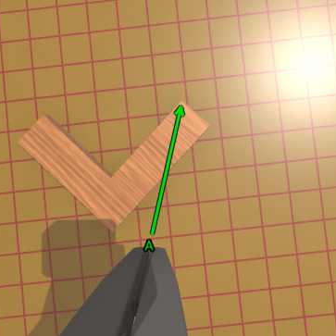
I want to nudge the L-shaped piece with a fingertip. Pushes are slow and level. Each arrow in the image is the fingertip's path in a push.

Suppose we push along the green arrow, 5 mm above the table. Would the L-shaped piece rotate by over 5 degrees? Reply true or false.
true
